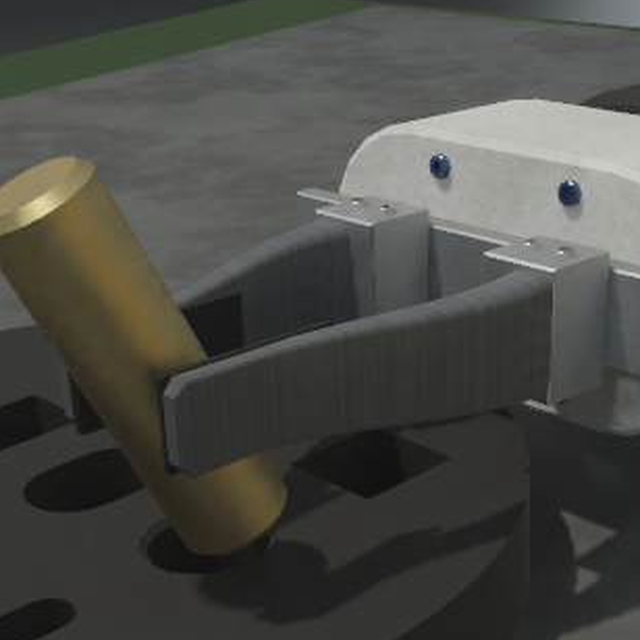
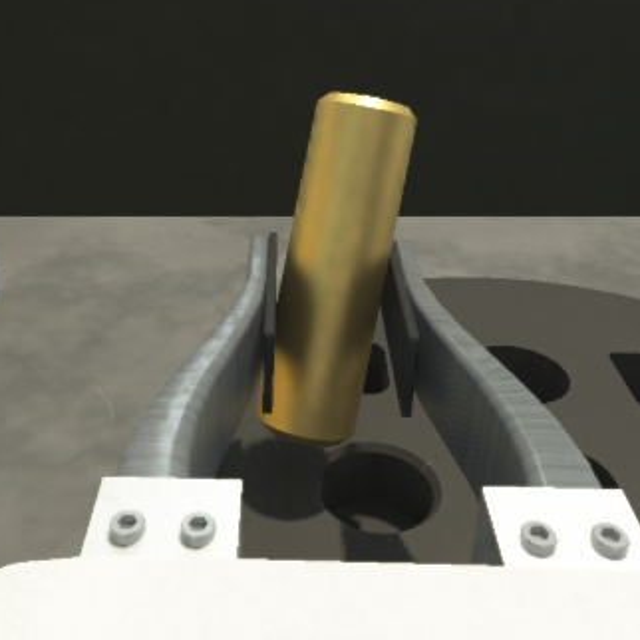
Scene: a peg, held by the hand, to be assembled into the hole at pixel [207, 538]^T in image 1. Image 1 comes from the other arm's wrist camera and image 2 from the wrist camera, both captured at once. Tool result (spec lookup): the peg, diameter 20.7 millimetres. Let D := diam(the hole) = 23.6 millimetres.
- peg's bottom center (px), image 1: (240, 523)
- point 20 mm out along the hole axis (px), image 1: (194, 444)
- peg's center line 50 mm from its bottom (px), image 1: (93, 291)
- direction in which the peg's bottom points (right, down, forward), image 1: [0.39, 0.70, 0.59]
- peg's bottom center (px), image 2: (302, 430)
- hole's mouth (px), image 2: (376, 484)
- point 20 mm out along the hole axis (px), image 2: (382, 401)
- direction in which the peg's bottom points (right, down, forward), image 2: [-0.20, 0.98, -0.01]
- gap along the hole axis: 10.1 mm
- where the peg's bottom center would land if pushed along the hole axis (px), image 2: (301, 471)
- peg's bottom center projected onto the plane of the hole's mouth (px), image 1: (246, 571)
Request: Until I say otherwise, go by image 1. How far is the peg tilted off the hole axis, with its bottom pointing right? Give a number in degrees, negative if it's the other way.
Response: 22
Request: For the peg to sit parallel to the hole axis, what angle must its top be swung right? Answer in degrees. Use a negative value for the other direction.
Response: 22
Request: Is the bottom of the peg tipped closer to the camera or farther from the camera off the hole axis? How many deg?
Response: farther, 3°
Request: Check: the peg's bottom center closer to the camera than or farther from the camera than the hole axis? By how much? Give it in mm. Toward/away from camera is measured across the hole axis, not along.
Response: closer, 14.3 mm
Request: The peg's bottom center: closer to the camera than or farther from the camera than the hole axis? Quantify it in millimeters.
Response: closer, 14.3 mm
